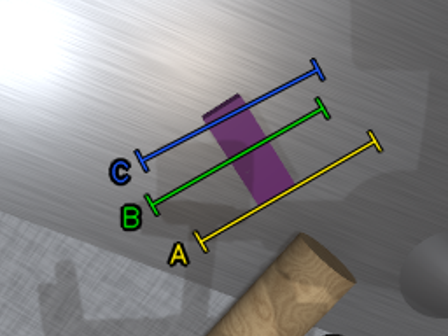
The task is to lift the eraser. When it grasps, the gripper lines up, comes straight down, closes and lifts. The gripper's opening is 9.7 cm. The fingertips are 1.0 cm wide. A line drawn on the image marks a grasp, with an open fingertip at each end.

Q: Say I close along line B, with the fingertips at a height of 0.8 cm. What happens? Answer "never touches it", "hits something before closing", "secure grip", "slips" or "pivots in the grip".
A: slips
